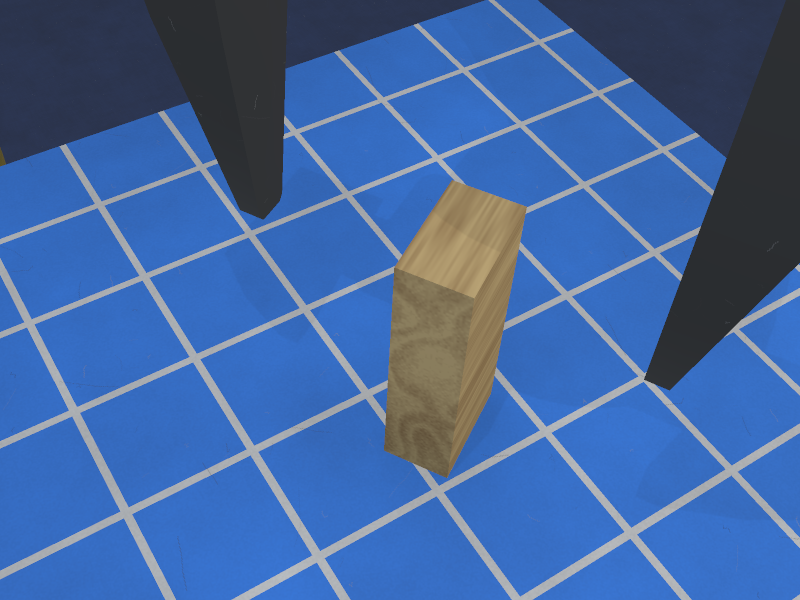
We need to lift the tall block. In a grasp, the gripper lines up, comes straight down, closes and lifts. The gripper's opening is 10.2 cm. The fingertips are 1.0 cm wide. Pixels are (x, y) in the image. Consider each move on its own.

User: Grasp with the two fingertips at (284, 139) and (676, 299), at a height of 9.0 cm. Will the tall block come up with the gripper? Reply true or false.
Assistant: false

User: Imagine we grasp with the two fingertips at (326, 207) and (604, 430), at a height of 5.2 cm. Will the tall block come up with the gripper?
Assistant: Yes

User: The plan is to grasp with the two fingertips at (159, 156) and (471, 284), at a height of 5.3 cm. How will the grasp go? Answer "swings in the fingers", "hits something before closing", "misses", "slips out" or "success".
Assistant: hits something before closing

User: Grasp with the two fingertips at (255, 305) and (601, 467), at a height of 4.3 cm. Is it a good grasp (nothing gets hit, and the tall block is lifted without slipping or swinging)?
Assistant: Yes.

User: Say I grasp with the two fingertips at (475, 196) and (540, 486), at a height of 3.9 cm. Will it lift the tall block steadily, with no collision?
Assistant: No

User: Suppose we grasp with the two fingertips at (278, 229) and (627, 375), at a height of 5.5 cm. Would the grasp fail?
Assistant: No

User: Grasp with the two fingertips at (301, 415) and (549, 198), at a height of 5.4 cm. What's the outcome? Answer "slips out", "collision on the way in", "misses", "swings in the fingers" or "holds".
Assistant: holds

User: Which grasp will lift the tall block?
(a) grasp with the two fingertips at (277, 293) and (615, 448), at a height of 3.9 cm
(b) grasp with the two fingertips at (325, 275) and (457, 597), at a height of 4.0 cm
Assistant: (a)

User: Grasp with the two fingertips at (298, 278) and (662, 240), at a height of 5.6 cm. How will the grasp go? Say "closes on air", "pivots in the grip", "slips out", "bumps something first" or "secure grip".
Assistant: slips out
